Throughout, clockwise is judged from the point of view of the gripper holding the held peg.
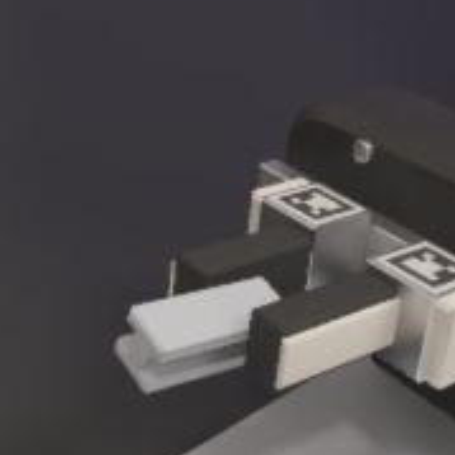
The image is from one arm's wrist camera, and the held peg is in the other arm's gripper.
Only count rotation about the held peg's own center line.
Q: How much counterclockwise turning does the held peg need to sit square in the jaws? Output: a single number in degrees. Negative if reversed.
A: -17
